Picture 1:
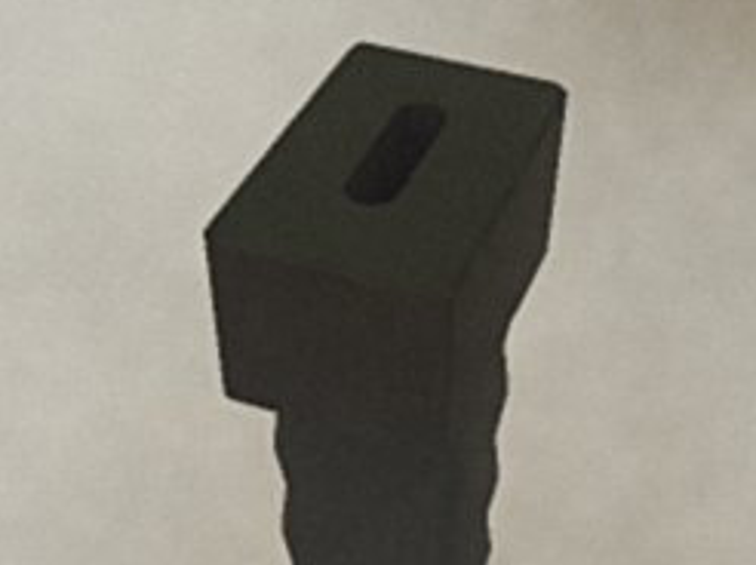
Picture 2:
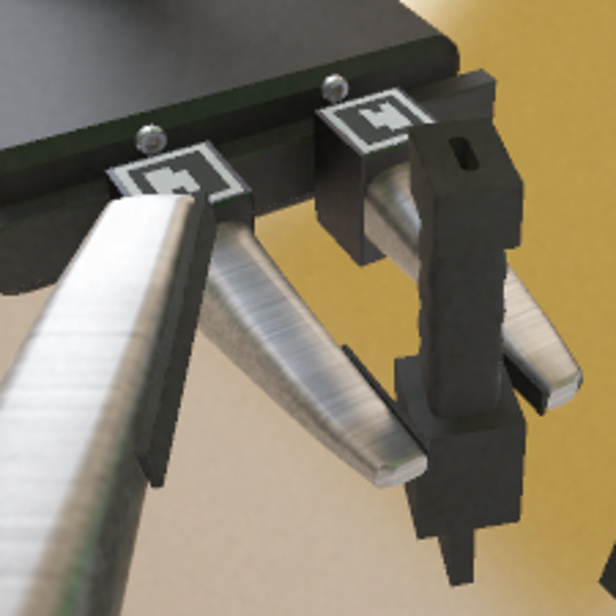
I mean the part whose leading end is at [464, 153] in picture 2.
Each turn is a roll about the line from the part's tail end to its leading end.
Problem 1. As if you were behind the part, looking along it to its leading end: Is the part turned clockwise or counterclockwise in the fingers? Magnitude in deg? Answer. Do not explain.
counterclockwise, 21°
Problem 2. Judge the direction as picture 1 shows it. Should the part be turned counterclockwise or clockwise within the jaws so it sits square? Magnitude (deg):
counterclockwise, 21°
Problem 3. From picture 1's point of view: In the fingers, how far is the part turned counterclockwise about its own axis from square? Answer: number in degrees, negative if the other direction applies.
-21
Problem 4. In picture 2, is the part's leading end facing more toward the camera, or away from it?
toward
